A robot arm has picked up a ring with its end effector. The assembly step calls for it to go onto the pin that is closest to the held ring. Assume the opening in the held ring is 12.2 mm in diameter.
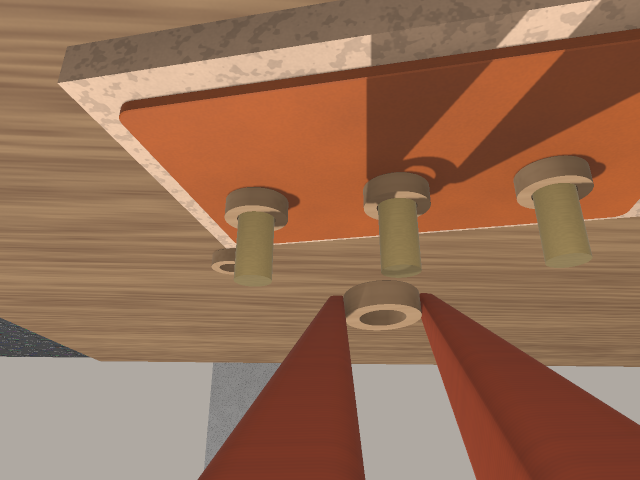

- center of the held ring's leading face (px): (380, 294)
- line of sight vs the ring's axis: 68 deg
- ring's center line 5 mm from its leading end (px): (382, 312)
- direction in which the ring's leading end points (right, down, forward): [-0.02, -0.88, 0.48]
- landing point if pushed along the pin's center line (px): (379, 264)
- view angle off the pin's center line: 71 deg
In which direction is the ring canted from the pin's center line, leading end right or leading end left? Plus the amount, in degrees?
left, 2 deg
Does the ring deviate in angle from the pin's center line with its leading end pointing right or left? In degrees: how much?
left, 2 deg
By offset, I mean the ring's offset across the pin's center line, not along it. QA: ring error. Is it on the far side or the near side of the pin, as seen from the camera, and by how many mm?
Near side, 7.0 mm
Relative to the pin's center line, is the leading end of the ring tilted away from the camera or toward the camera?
away
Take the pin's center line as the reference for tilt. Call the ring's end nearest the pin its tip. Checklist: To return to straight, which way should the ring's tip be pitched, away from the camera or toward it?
The tip should be pitched 6° toward the camera.
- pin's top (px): (401, 271)
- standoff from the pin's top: 0.0087 m
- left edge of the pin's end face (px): (381, 272)
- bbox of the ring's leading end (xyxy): [343, 279, 418, 308]
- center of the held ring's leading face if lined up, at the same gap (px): (403, 301)
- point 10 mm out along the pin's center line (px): (403, 305)
